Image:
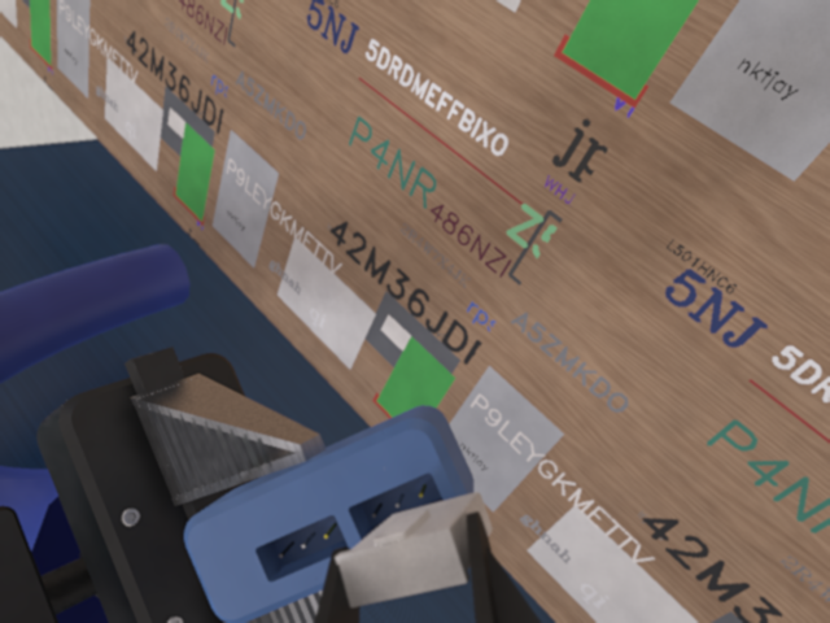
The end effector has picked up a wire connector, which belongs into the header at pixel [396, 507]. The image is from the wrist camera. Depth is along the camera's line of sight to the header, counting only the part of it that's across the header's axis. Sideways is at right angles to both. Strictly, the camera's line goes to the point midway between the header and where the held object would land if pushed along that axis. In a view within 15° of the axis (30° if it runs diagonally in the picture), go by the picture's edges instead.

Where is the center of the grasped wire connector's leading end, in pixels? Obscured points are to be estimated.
[440, 522]
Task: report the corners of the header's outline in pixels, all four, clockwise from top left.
[347, 508], [430, 471], [446, 507], [362, 543]
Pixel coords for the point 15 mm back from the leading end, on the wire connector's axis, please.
[416, 549]
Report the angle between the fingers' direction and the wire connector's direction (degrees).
31.5
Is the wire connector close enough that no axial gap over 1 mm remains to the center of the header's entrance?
no
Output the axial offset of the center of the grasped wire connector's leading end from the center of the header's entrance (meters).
0.0080
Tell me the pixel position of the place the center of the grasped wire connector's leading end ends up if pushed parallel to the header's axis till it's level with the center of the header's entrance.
[444, 510]
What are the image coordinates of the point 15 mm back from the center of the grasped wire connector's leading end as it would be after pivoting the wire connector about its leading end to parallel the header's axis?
[433, 551]
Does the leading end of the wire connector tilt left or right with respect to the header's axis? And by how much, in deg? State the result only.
11.5° right
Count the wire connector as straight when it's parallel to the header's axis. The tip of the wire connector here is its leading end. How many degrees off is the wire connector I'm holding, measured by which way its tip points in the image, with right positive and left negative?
11.5°
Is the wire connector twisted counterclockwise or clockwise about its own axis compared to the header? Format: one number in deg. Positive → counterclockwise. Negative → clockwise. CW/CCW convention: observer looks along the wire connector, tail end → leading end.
-5.3
